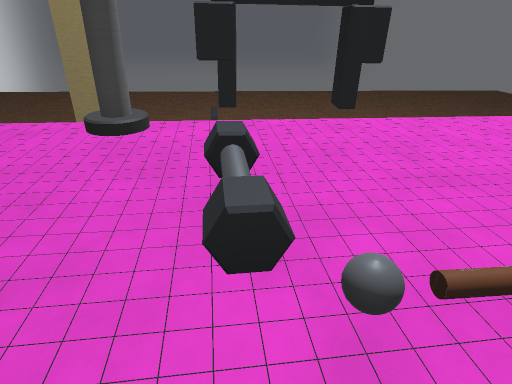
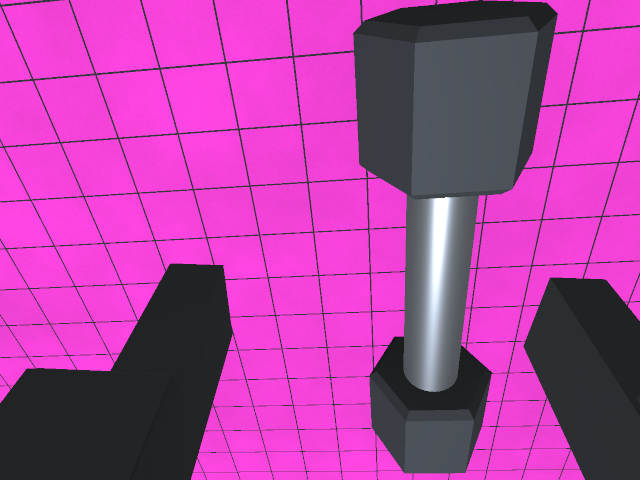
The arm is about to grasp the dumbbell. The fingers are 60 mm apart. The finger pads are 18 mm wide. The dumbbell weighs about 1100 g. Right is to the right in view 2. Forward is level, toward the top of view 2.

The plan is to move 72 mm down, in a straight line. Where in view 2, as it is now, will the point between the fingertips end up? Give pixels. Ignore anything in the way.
[364, 160]

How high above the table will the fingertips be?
22 mm

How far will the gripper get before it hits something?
About 47 mm
